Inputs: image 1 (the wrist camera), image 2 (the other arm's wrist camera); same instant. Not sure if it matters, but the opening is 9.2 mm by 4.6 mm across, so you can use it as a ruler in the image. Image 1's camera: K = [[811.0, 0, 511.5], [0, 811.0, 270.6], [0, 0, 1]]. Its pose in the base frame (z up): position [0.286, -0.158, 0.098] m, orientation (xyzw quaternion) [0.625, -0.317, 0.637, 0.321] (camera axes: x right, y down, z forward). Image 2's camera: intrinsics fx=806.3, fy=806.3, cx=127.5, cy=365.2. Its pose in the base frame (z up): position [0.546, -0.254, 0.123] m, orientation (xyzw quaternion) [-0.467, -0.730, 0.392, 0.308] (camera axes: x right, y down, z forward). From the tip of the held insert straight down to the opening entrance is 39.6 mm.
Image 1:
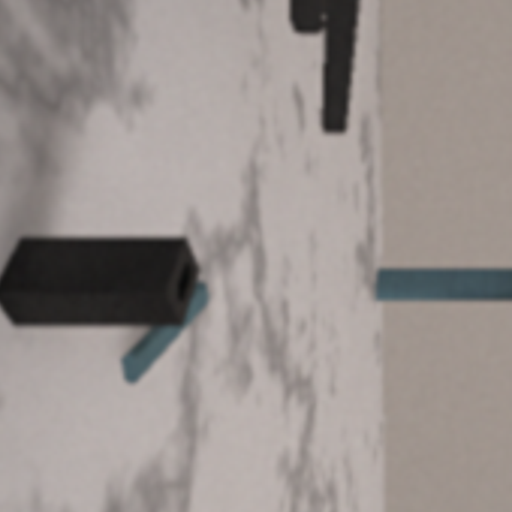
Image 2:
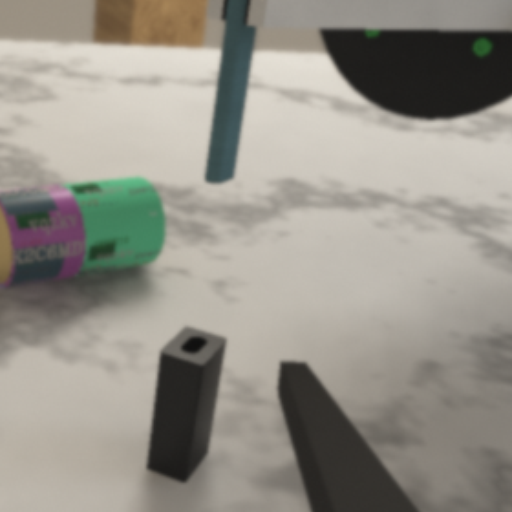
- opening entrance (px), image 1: (184, 281)
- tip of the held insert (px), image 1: (377, 284)
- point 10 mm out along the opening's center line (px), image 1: (233, 281)
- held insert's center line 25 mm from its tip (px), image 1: (499, 284)
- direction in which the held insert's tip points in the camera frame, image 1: [-1.00, 0.00, -0.02]
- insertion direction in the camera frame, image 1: [-1.00, 0.00, -0.02]
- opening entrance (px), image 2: (194, 344)
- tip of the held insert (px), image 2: (219, 178)
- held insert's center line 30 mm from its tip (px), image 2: (241, 26)
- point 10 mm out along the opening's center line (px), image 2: (199, 306)
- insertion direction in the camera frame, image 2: [-0.08, 0.86, 0.50]
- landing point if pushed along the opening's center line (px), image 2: (195, 343)
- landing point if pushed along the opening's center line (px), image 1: (183, 284)
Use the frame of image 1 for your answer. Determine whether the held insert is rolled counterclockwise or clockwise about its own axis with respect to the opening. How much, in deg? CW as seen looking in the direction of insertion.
clockwise, 9°
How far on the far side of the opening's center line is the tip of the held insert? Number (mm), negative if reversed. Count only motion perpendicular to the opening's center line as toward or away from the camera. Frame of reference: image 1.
-0.6
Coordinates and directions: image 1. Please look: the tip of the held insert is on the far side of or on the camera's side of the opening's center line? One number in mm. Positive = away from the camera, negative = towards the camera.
-0.6
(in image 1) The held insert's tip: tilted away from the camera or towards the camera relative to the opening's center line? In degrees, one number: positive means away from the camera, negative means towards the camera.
0
